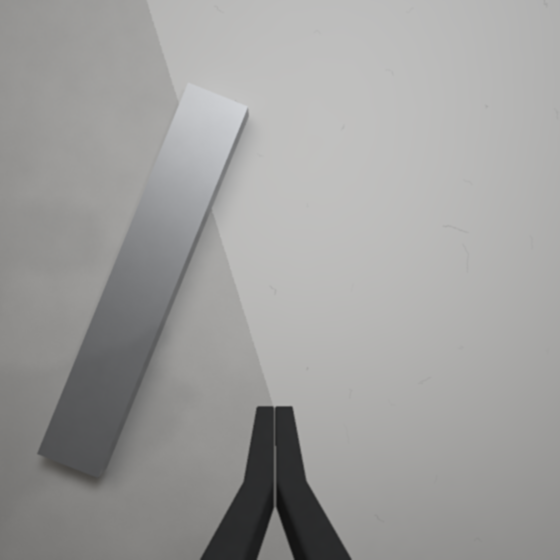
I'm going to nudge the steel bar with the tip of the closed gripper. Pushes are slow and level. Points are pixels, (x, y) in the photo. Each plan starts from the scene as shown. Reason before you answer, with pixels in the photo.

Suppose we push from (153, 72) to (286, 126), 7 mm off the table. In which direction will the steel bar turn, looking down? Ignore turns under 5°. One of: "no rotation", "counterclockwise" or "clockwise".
Center of mass: (146, 278)
Looking along the push, its line passes 122 mm left of the center of mass.
Pushing on the left turns it clockwise.
Answer: clockwise

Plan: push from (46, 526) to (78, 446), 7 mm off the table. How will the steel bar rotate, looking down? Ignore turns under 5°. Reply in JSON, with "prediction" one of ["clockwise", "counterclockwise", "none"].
Center of mass: (146, 278)
The line of the push goes through the center of mass.
That leaves almost no lever to turn it.
Answer: {"prediction": "none"}
